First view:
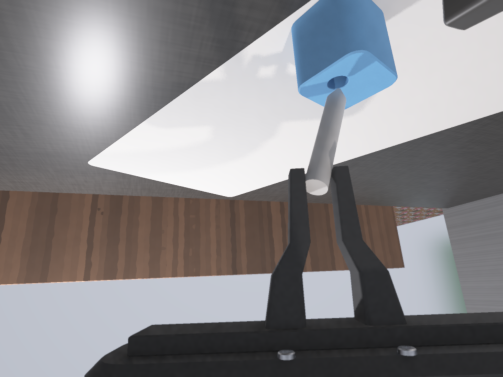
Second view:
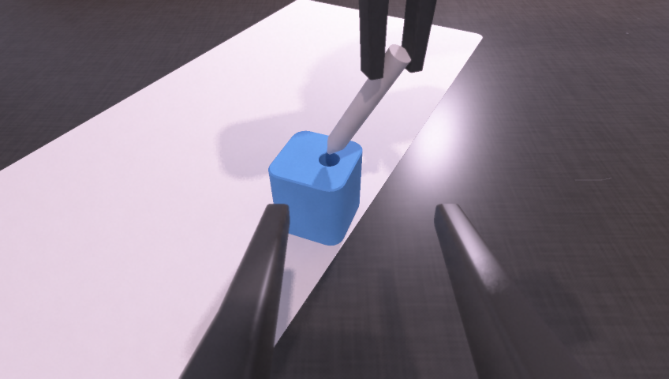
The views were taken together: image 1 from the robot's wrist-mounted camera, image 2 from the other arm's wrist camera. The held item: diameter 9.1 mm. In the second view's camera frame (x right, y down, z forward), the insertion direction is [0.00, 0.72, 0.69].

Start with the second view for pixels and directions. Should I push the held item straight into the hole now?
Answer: Not yet. Swing the held item's tail end 25° left and 12° to the far side, pivoting on its leading end. Then slide it straight in.
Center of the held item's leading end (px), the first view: (338, 90)
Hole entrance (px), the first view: (338, 82)
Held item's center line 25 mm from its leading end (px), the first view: (330, 123)
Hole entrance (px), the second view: (329, 159)
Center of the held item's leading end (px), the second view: (329, 152)
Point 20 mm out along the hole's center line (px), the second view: (328, 124)
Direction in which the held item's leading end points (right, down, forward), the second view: [-0.43, 0.51, 0.75]
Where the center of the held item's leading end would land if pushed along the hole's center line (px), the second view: (329, 158)
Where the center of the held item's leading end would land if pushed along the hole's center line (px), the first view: (337, 83)
